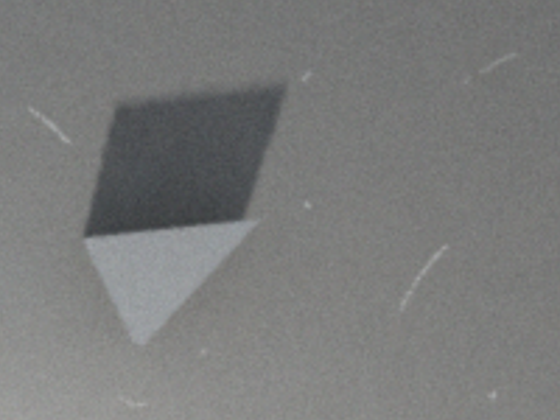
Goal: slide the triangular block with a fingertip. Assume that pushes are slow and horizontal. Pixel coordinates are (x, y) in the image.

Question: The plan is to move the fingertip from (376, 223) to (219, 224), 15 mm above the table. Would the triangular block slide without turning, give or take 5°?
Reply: No
